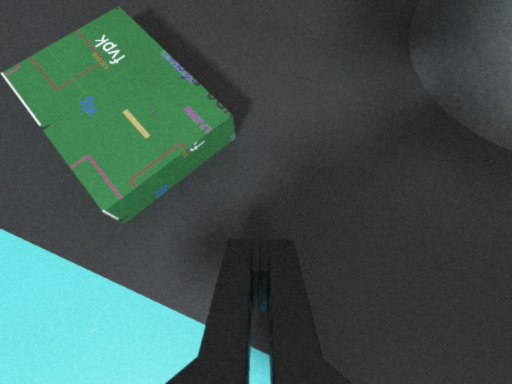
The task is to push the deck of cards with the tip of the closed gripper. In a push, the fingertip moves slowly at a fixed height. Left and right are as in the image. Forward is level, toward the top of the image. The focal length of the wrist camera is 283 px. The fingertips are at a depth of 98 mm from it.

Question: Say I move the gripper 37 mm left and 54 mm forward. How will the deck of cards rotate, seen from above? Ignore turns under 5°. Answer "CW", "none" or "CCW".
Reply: CCW
